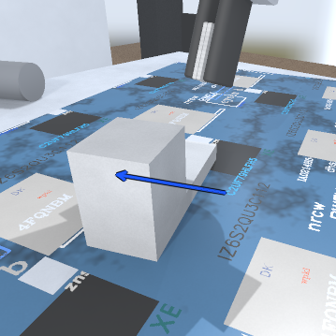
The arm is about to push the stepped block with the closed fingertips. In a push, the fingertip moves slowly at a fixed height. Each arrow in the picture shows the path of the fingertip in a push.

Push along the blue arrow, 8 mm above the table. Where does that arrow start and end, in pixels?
From (224, 192) to (117, 174)

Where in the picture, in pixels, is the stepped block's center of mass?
(149, 180)

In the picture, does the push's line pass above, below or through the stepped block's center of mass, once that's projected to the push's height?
Above it

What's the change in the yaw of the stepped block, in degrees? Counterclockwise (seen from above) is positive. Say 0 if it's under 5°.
63
